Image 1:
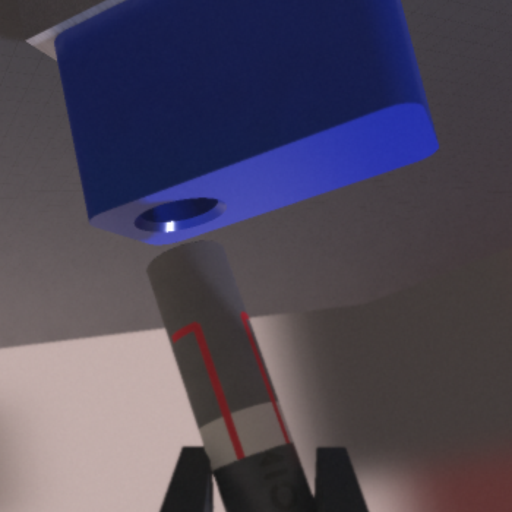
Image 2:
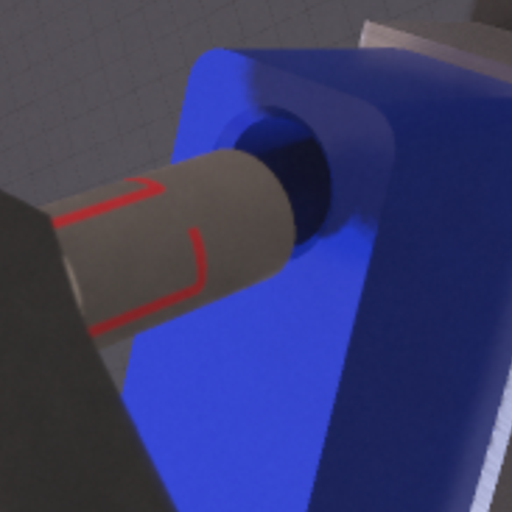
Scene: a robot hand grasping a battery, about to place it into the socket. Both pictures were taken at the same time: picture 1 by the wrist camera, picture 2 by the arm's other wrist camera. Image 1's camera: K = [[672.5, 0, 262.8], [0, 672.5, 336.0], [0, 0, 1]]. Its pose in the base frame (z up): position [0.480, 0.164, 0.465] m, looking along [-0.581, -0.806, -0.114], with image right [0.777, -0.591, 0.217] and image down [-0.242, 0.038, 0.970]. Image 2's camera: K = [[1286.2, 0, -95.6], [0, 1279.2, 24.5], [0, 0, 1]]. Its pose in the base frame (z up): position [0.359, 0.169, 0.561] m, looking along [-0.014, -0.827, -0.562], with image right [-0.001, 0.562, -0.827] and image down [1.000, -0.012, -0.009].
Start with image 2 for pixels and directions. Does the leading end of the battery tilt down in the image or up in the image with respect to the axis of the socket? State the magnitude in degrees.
Up, 10 deg
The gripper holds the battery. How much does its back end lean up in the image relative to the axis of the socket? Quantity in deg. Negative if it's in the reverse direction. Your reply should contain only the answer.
-10
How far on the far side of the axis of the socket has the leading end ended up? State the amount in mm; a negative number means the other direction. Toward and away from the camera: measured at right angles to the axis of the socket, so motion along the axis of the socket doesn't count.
-4.7
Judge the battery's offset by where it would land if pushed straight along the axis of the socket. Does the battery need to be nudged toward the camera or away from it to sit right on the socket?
Away from it
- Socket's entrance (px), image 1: (181, 215)
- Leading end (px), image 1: (185, 258)
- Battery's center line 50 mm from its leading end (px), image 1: (257, 470)
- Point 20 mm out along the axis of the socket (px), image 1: (198, 296)
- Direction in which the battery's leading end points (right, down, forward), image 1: [-0.33, -0.92, 0.23]
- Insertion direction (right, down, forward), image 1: [-0.22, -0.97, 0.11]
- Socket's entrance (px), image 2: (268, 183)
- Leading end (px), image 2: (240, 214)
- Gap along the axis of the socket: 12.0 mm
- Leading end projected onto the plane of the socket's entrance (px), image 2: (298, 208)
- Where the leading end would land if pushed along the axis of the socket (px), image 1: (174, 208)
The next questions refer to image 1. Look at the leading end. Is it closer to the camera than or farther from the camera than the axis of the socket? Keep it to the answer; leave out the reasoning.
Closer
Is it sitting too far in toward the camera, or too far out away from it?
Too far in toward the camera
